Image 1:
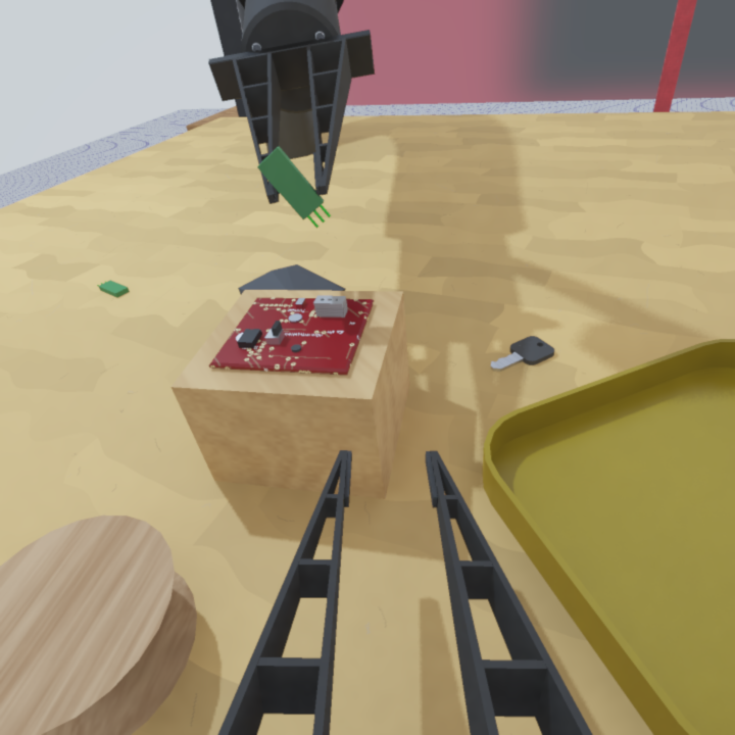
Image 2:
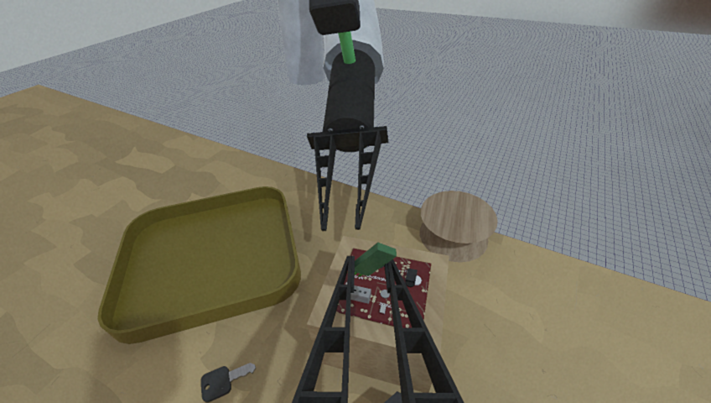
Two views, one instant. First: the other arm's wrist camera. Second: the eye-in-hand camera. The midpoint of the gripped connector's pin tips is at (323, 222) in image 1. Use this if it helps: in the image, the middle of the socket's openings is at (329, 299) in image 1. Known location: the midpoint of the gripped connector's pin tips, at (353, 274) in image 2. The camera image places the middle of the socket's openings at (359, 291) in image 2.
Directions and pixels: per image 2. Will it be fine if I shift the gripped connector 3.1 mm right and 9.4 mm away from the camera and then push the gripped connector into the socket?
Not yet. Swing the gripped connector's rear end 32.2 deg left and 11.6 deg away from the camera, pivoting on its tip. Roll it 15.3 deg clockwise, as seen from its rear end. Then make that move, and push it straight in.
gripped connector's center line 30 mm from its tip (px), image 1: (274, 164)
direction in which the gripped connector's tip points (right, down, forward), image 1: [0.63, 0.67, 0.39]
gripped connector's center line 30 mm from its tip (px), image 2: (383, 252)
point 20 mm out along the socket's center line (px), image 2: (358, 273)
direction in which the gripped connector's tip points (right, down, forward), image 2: [-0.51, 0.53, 0.68]
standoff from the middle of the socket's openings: 32.6 mm
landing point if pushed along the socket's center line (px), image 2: (356, 304)
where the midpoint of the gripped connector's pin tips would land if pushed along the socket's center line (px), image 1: (335, 288)

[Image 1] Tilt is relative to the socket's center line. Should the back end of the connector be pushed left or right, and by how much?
Right, 31.9°

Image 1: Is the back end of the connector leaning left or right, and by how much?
Left, 31.9°
